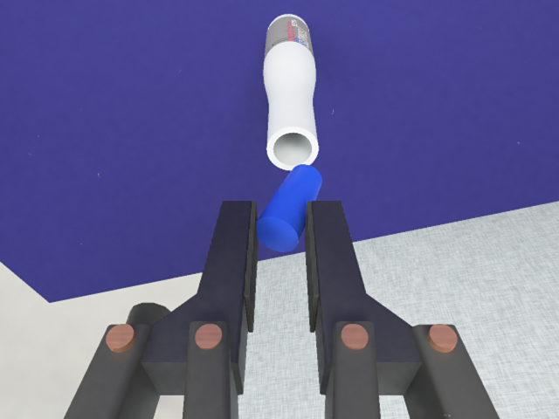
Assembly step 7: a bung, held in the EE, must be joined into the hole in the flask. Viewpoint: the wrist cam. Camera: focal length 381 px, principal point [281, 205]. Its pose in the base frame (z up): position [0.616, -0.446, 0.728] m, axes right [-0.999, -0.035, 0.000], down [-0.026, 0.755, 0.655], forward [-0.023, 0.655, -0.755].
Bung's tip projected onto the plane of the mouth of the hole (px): [304, 160]
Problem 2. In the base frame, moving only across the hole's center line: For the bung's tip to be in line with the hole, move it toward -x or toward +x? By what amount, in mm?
+x, 4 mm
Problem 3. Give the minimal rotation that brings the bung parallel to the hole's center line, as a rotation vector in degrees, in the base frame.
[0, -20, 0]
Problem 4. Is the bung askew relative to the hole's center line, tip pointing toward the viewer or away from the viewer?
Away
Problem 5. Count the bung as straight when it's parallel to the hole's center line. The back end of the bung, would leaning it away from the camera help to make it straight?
Yes
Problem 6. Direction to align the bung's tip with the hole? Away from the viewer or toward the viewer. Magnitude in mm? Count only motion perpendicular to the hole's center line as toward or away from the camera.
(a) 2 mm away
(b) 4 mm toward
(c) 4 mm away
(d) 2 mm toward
b
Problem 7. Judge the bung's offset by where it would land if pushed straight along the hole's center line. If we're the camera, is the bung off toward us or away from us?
away from us
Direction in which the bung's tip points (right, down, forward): [0.34, -0.61, 0.72]
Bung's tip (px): [306, 178]
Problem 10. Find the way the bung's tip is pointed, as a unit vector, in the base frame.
[-0.34, 0.00, -0.94]
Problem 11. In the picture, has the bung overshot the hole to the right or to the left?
It has overshot to the right.
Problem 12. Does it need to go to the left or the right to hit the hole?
left
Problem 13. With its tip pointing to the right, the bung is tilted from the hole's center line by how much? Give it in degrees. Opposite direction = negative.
20
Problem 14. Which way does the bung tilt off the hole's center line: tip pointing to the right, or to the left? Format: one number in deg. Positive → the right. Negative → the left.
20
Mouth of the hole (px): [292, 149]
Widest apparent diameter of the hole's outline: 39 px
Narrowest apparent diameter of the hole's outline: 33 px
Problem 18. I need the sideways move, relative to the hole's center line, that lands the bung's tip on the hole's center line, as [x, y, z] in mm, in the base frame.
[4.0, -3.8, 0.0]
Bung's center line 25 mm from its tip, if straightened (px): [311, 239]
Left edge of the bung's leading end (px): [290, 176]
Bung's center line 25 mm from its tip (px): [276, 234]
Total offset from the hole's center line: 6 mm
